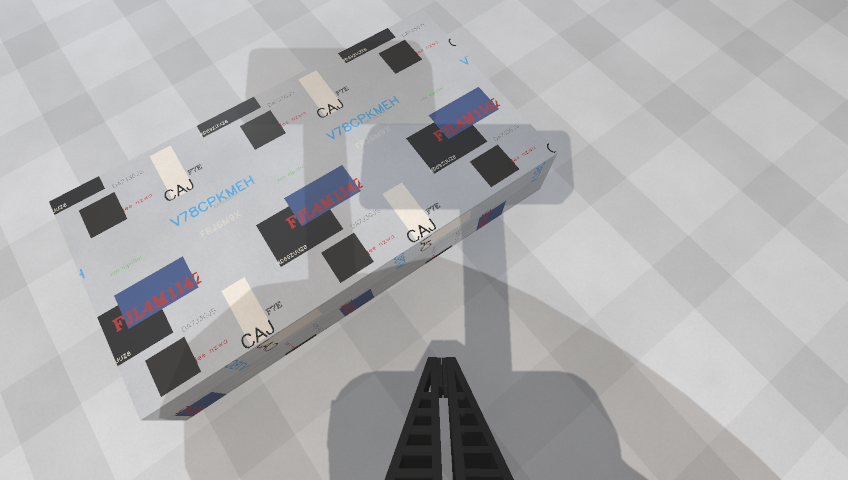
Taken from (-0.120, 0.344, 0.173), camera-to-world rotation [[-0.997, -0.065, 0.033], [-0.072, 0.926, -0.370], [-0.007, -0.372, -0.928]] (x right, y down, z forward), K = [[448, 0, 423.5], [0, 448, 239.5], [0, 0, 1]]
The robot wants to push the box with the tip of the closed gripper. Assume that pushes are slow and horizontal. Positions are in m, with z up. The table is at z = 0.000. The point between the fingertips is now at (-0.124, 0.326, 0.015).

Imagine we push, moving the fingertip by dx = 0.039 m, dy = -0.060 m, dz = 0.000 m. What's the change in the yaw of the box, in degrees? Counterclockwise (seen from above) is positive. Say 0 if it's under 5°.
8

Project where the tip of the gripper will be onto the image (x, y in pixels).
(350, 199)

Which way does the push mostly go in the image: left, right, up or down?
up

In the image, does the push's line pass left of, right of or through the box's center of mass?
Right of it
